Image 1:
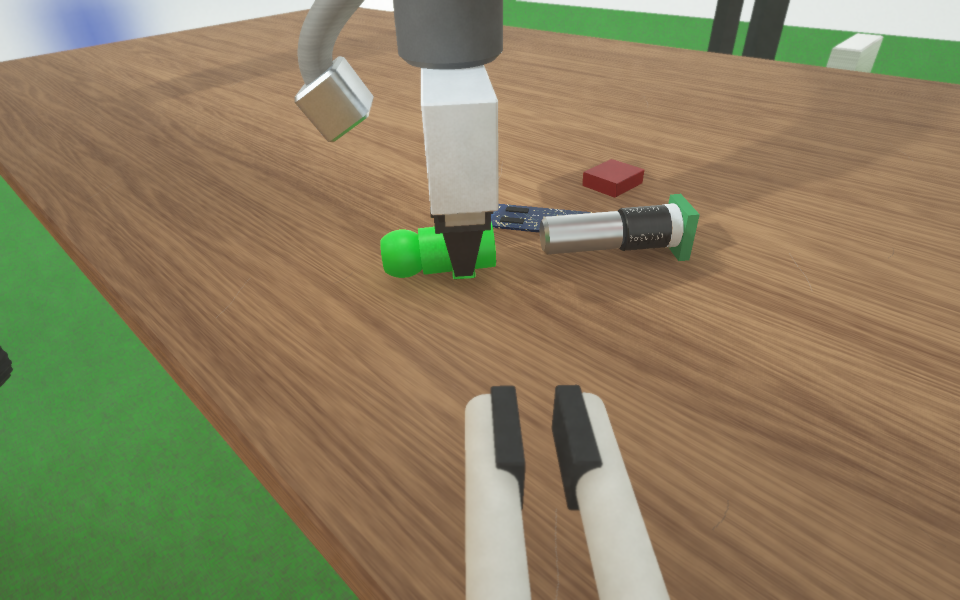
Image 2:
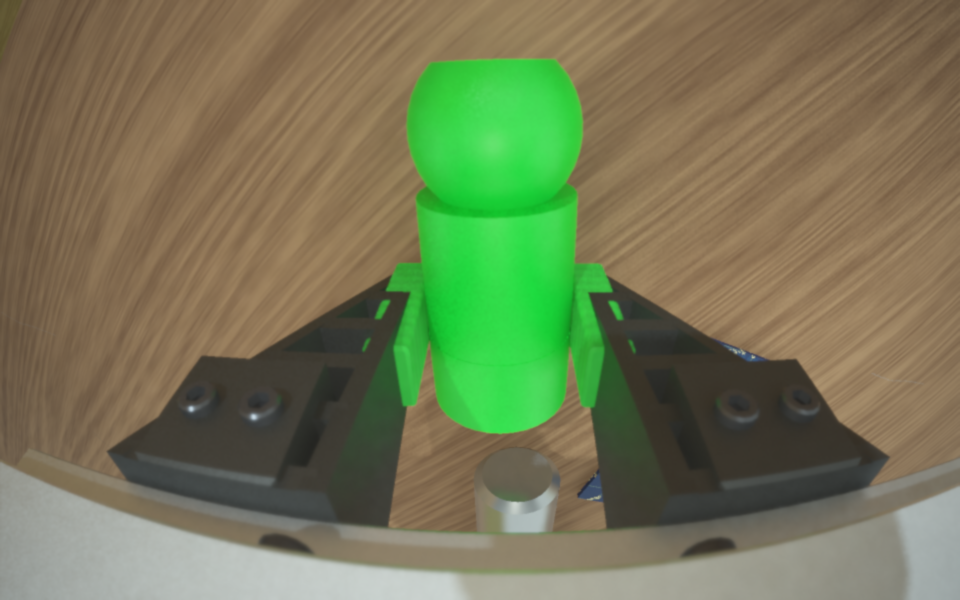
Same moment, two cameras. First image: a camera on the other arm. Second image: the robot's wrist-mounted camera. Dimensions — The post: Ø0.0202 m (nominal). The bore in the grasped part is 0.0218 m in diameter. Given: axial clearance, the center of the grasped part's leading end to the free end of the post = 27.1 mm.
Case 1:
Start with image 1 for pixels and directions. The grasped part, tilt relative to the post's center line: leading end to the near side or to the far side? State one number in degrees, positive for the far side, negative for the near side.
0
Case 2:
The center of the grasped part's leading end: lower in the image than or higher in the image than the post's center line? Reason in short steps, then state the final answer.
Leading end at (493, 243), post at (542, 236)
Gap along the axis ≈ 27.1 mm
Pushed straight on, it lands at (543, 239)
Its miss has a component of 3.4 px toward the bottom of the picture
Scale that way ≈ 1.89 px/mm
Offset = 3.4 / 1.89 = 1.8 mm
=> lower
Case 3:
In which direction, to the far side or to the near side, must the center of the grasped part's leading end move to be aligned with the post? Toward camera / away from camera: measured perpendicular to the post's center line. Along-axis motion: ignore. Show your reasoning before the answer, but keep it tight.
Image 1: leading end at (493, 243), post at (542, 236)
Image 2: leading end at (500, 387), post at (517, 473)
Let g be the gap along the axis, d the offset away from image 1's camera, and s the offset downward in image 1
s ≈ 1.8 mm
In image 1 it looks 26.1 mm out along the axis: 0.98 g + 0.18 d = 26.1
In image 2 it looks -3.8 mm across the axis (right is positive): 0.83 d - 0.56 s = -3.8
Solving: g = 27.3 mm, d = -3.4 mm
=> far side
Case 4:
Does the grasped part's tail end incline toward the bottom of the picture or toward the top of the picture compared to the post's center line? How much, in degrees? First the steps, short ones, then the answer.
Leading end at (493, 243)
50 mm back along its center line: (398, 254)
If it were straight, that would be at (398, 251)
The difference has a component of 3.0 px toward the bottom of the picture
At about 1.92 px/mm, that's 3.0 / 1.92 = 1.6 mm
Its tail end leans asin(1.6 / 50) = 2° that way, so its leading end points toward the top of the picture
=> 2° down
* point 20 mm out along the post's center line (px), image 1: (505, 239)
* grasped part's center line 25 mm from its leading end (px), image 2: (498, 269)
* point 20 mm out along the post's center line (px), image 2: (520, 413)
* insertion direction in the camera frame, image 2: [0.02, 0.86, 0.51]
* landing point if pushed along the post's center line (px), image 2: (500, 474)
